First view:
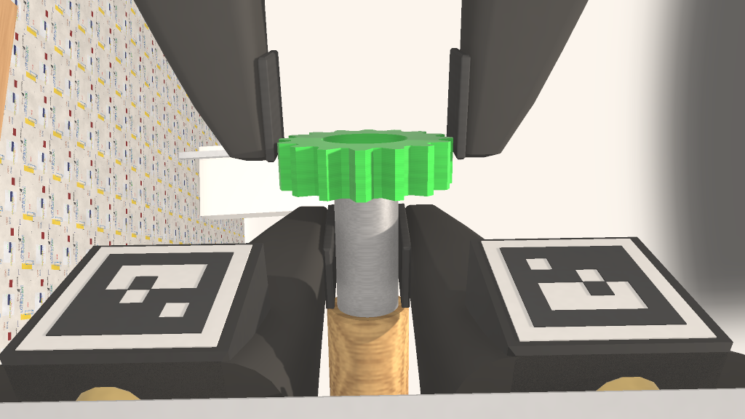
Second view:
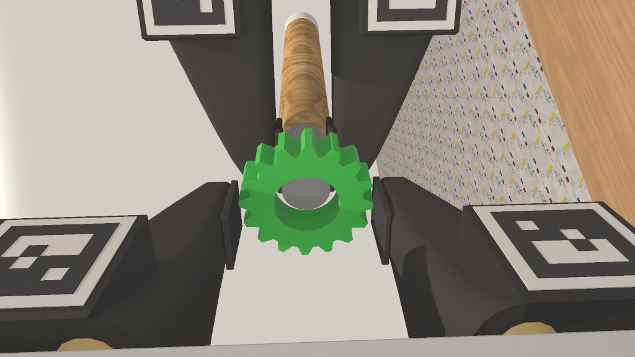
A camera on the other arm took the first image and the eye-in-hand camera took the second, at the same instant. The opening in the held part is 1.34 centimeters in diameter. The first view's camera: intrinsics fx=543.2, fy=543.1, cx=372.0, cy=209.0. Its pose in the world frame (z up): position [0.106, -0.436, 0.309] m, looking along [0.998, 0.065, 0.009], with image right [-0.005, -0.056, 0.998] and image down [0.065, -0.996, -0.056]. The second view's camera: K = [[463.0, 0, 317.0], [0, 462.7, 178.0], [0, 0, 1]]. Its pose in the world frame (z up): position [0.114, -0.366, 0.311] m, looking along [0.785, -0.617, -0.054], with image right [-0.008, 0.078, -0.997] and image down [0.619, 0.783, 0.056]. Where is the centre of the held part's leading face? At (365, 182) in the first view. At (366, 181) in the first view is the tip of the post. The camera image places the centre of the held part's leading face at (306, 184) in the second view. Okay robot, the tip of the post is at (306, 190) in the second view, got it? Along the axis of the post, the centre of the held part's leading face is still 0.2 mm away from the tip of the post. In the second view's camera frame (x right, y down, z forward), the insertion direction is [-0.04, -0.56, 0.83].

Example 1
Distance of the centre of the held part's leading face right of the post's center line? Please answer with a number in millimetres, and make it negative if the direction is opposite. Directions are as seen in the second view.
+0.1
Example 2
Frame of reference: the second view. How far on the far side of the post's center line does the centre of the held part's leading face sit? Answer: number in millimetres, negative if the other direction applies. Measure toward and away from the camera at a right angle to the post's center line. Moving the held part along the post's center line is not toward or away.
-1.6
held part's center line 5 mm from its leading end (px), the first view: (365, 151)
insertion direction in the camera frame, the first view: [0.01, 0.97, 0.24]
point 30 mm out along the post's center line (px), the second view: (309, 298)
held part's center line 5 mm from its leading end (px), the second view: (306, 198)
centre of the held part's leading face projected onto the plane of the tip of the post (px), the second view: (306, 184)
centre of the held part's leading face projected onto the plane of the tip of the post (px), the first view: (365, 183)
